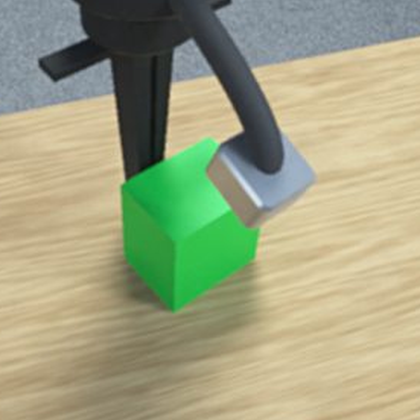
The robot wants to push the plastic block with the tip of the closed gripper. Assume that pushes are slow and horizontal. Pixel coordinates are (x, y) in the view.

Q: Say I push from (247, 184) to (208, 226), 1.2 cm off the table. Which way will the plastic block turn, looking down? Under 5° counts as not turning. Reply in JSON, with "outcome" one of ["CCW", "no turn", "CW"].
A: {"outcome": "no turn"}
